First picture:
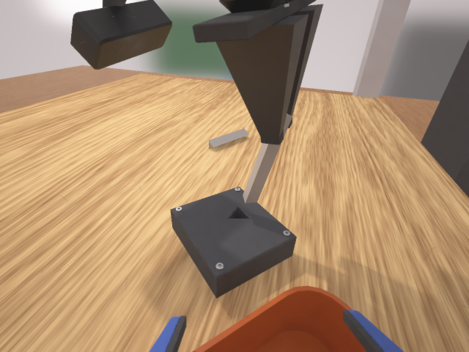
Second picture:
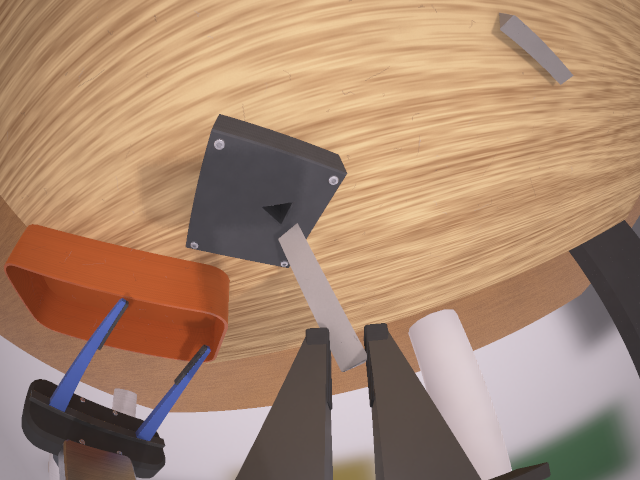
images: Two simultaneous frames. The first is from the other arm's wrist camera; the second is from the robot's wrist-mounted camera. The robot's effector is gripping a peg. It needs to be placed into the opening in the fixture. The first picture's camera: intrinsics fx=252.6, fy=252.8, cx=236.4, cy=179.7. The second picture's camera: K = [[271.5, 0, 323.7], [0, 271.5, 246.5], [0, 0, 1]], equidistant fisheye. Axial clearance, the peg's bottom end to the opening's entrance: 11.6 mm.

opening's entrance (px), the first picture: [238, 213]
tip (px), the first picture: [248, 200]
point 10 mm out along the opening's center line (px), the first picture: [239, 204]
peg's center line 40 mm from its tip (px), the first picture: [266, 155]
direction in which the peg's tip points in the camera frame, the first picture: [-0.32, 0.87, 0.37]
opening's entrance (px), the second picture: [278, 212]
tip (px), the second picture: [291, 232]
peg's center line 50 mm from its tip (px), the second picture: [335, 319]
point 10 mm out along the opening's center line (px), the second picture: [279, 225]
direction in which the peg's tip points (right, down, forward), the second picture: [-0.43, -0.77, 0.48]
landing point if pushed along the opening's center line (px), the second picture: [289, 218]
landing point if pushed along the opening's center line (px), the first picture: [247, 212]
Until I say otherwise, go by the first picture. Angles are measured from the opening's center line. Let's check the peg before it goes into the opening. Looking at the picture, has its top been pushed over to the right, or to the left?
Right
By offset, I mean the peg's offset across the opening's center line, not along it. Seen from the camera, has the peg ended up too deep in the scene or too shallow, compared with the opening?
Too deep
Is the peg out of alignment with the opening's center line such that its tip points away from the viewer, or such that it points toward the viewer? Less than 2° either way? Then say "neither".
toward
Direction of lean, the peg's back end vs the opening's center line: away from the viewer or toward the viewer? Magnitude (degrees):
away, 10°
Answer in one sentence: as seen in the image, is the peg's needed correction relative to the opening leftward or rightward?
Its needed correction is leftward.
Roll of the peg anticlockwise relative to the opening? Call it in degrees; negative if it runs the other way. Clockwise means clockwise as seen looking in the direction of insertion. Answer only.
33
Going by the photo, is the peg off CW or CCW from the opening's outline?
It's off 33° CCW.
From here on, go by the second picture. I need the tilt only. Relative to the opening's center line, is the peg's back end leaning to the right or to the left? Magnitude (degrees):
right, 16°
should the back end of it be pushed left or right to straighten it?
left
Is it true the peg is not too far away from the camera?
No
